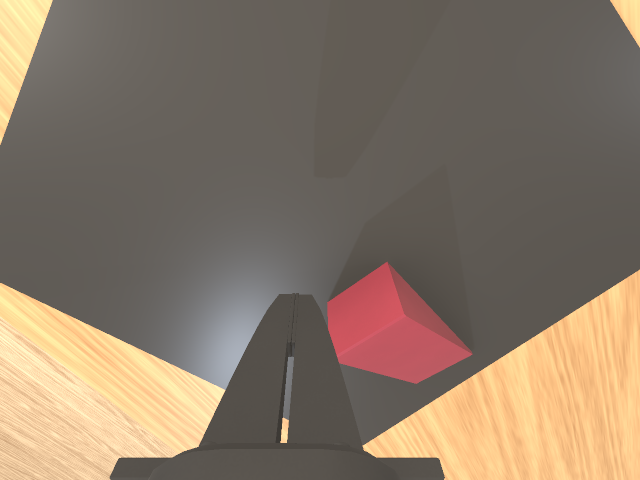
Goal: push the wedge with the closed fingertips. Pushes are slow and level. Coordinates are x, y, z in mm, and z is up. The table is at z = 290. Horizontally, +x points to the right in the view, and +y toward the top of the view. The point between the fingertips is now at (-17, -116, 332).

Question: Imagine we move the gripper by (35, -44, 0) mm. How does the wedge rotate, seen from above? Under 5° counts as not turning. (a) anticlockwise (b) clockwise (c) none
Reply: a

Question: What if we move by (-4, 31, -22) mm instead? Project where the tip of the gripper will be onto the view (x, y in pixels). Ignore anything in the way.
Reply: (289, 225)

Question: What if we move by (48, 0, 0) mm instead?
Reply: (389, 299)
